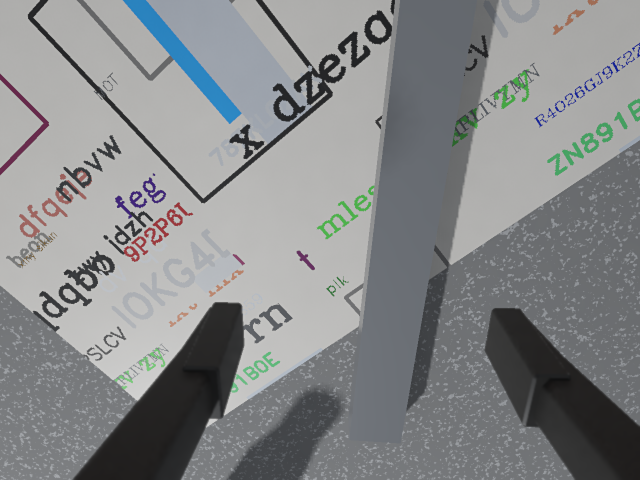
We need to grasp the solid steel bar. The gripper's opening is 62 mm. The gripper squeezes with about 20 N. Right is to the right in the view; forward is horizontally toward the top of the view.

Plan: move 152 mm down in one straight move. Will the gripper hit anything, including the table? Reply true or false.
true

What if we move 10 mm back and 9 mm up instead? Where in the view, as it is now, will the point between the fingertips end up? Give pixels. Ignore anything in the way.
(366, 384)

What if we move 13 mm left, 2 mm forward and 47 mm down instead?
(317, 247)

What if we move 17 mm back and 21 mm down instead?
(358, 335)

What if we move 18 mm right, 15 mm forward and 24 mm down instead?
(422, 238)

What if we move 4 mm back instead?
(364, 340)

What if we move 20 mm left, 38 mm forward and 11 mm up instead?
(276, 195)

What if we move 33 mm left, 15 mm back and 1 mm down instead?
(239, 370)
